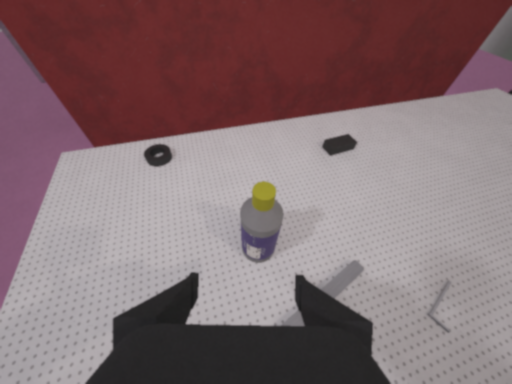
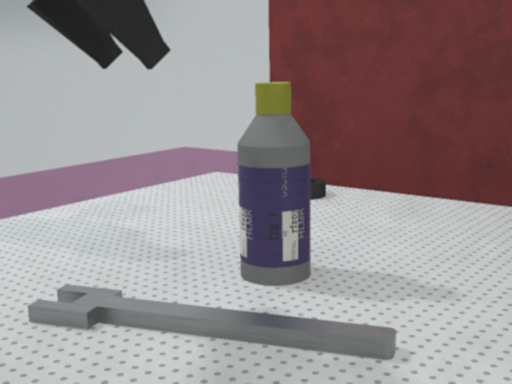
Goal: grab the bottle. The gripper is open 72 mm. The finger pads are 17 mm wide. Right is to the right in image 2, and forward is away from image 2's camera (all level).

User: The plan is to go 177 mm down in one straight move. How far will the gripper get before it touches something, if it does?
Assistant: About 163 mm
